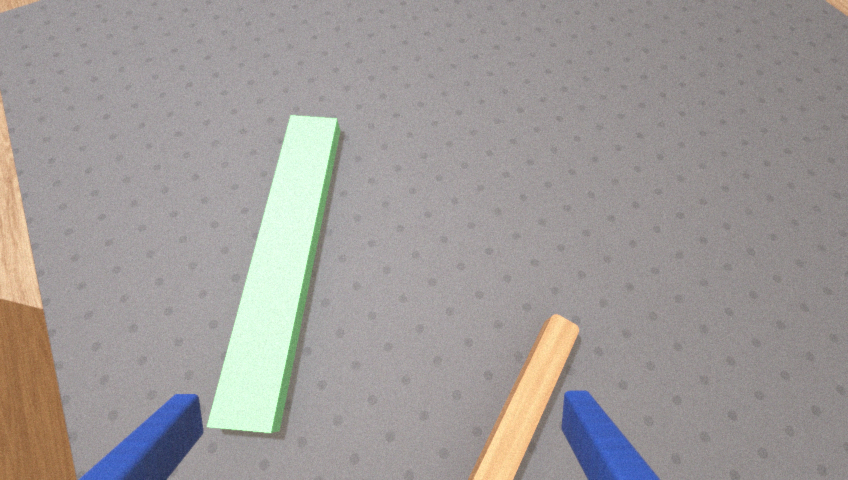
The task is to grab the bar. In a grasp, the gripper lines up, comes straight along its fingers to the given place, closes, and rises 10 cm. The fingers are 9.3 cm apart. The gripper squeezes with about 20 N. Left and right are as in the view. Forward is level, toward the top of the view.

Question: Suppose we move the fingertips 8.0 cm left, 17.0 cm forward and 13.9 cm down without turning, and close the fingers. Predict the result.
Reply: It's held firmly, and lifts cleanly.

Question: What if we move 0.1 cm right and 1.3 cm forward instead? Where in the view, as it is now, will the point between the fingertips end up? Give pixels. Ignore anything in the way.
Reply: (388, 362)

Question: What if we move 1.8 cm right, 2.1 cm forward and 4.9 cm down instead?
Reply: (442, 352)

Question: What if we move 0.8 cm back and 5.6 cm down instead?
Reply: (395, 433)

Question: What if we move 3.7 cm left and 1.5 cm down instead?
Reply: (259, 412)

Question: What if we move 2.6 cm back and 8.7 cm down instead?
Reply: (398, 474)

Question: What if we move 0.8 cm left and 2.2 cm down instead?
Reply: (361, 411)

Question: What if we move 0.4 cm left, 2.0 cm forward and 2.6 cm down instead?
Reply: (380, 348)
